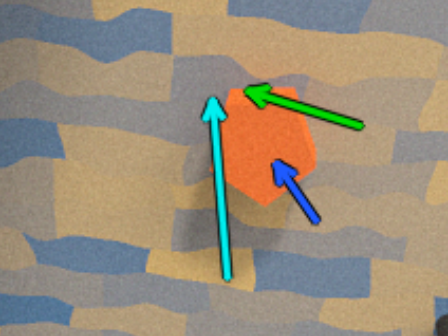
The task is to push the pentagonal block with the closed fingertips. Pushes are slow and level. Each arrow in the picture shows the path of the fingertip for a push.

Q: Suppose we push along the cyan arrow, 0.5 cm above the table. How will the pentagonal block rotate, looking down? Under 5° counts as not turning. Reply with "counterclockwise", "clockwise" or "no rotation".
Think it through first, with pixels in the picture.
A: The push goes from (227, 277) to (212, 101).
In the picture, it goes mostly up.
The center of mass is at (263, 142). Projected to the push's height, it's at (264, 138).
The push's line passes left of the center of mass.
Pushing up, left of the center of mass, turns it clockwise.
Answer: clockwise
